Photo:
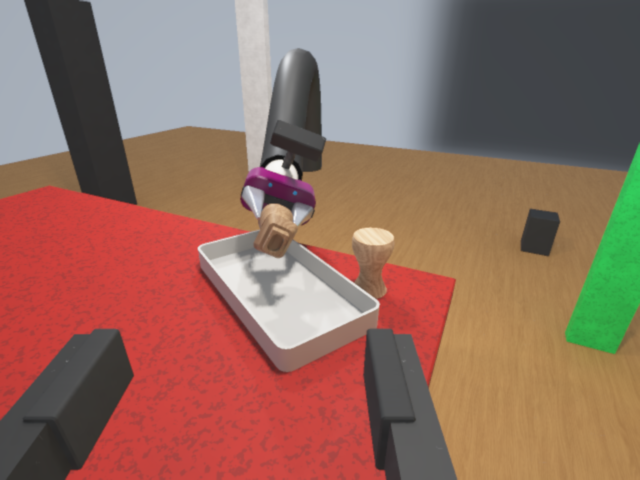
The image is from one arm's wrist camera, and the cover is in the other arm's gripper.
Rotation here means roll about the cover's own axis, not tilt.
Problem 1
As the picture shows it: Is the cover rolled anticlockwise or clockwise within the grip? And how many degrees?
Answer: clockwise, 8 deg
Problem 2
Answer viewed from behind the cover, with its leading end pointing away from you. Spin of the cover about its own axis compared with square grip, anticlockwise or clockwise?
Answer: anticlockwise
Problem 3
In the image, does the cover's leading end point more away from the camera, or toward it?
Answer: toward
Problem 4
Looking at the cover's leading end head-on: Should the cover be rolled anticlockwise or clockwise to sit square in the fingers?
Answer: anticlockwise
